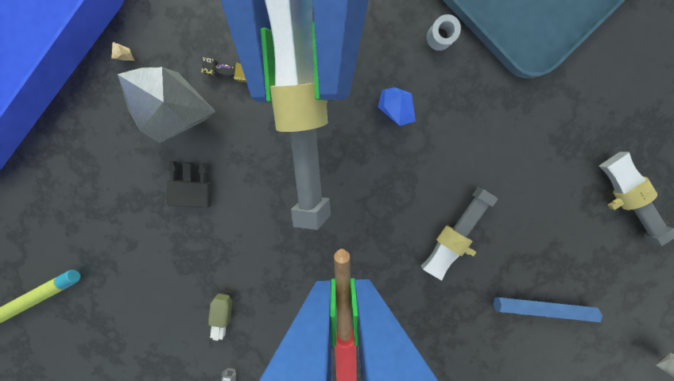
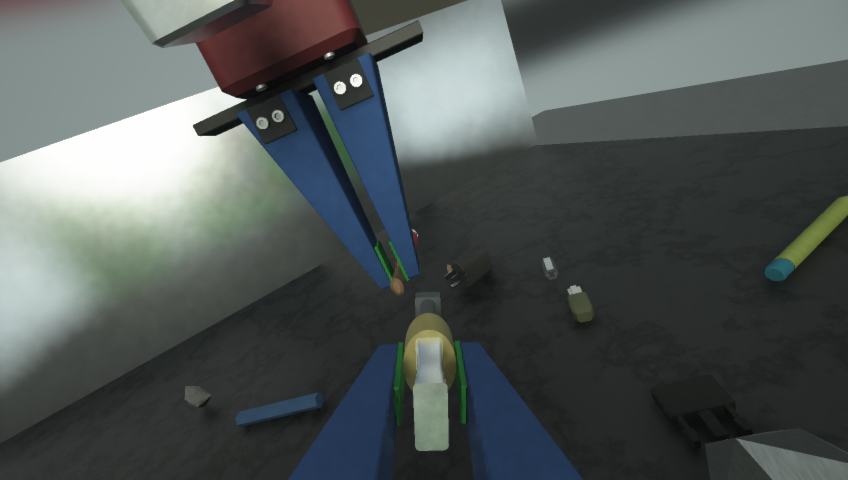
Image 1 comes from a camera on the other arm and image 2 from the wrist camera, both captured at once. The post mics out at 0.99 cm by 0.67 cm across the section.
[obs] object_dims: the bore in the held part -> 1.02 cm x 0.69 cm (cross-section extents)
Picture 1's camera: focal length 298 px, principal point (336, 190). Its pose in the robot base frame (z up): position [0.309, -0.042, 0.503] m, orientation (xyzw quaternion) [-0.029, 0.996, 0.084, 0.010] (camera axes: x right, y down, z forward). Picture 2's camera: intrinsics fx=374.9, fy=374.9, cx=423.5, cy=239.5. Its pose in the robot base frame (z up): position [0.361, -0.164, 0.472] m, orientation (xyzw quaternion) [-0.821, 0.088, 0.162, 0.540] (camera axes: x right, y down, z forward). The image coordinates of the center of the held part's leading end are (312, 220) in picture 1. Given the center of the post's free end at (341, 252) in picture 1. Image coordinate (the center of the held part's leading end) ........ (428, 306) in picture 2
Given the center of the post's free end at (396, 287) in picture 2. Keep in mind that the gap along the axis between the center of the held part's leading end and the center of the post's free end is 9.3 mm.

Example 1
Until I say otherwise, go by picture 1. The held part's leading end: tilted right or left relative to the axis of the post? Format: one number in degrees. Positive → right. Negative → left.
+1

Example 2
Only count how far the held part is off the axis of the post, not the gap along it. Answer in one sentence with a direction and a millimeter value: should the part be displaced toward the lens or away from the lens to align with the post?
It should be displaced 13.1 mm toward the lens.

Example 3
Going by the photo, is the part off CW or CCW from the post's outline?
It's off 21° CW.

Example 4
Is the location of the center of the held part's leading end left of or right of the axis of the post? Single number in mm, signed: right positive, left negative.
-11.8

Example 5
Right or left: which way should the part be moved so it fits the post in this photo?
right
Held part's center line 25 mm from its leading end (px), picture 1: (307, 167)
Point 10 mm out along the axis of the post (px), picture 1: (341, 232)
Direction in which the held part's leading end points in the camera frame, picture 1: [0.06, 0.93, 0.37]
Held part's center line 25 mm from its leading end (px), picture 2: (428, 327)
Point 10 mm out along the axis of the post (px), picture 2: (394, 294)
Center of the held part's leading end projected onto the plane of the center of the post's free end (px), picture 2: (428, 300)
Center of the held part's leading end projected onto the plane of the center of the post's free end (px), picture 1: (313, 238)

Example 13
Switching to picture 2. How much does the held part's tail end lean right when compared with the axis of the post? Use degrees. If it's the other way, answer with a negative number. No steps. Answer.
+1

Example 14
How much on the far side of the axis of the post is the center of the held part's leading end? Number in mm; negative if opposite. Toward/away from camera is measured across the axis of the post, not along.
+4.0

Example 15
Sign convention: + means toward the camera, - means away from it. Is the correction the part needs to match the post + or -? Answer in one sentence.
The correction is +.
